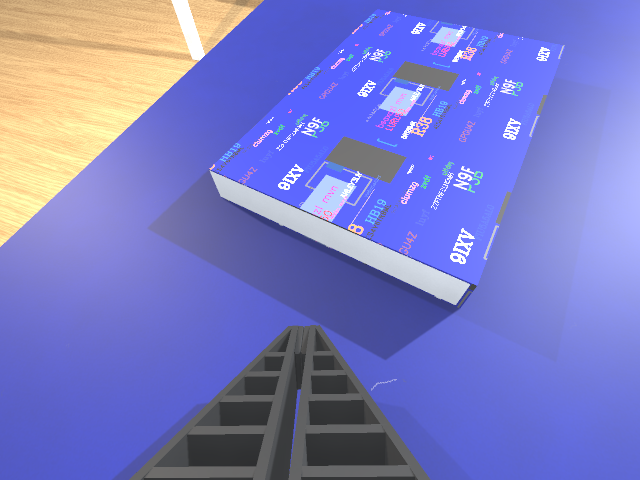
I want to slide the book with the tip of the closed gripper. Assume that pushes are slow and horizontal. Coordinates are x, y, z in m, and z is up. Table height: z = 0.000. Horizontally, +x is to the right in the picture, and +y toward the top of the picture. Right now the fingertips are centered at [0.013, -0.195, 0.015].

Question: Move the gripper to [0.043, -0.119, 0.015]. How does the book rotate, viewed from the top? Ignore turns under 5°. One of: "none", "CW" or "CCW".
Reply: none
